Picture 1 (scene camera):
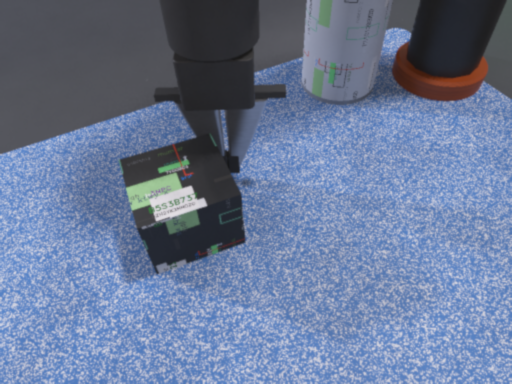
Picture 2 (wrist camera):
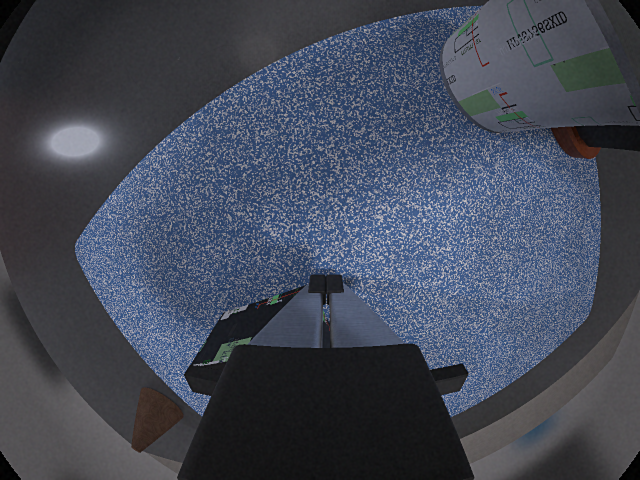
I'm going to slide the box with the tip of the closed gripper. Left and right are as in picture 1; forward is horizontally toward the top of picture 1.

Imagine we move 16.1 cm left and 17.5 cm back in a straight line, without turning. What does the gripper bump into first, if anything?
The box
